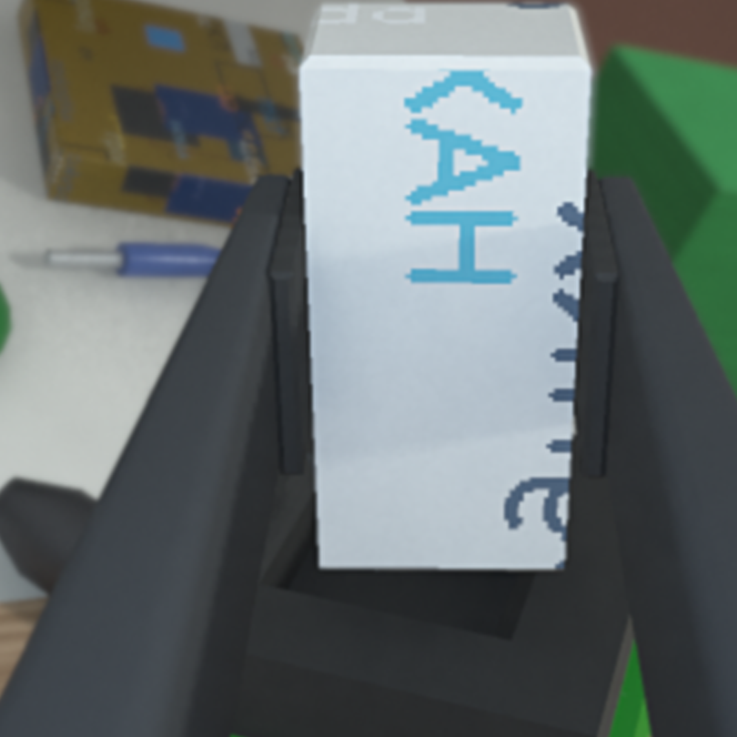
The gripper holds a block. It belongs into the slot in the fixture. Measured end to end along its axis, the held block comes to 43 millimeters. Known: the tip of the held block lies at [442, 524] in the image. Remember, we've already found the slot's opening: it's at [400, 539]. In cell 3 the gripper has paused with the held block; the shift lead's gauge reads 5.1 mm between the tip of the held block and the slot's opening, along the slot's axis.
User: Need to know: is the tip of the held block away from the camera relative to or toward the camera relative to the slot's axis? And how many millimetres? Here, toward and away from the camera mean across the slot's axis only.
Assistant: Toward, 4.2 mm

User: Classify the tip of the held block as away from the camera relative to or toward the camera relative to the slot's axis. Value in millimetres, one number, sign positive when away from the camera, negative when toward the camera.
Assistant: -4.2

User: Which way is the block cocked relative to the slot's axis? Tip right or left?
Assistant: Right

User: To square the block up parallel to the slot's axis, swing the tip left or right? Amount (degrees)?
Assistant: Left, 1.8°

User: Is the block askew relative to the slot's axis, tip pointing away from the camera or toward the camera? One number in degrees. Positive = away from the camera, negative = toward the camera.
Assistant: -2.3

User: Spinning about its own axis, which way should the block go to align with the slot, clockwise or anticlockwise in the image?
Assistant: It should go clockwise.

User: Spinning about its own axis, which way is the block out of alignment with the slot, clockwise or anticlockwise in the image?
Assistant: It's out anticlockwise.
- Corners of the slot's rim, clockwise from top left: [317, 468], [535, 512], [494, 620], [257, 567]
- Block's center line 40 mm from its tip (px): [445, 73]
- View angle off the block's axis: 54.1°
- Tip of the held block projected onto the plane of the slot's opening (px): [439, 571]
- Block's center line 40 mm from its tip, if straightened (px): [462, 81]
